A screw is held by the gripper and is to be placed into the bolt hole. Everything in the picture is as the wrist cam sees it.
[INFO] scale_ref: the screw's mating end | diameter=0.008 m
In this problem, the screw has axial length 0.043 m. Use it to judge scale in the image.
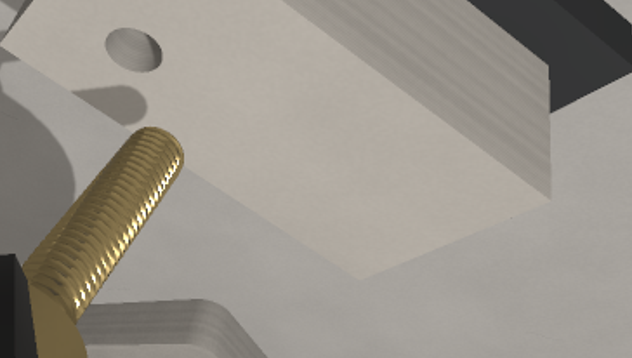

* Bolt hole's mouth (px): (133, 50)
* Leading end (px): (156, 152)
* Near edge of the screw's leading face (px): (167, 130)
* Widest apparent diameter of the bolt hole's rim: 60 px
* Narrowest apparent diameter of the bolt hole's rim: 41 px
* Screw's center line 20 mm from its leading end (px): (89, 240)
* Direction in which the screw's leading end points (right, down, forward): [0.37, -0.44, 0.82]
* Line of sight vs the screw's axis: 36.7 degrees
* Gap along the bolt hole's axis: 1.55 cm
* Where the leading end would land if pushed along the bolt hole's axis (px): (187, 69)
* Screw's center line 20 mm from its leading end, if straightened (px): (107, 285)

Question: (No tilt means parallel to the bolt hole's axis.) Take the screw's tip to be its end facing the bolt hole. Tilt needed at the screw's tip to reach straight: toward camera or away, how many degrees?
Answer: Toward, 17.3°

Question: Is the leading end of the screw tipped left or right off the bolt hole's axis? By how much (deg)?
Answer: 10.9 degrees right

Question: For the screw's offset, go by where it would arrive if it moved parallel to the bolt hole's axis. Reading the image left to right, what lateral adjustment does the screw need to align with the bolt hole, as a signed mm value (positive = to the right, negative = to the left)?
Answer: -7.9 mm
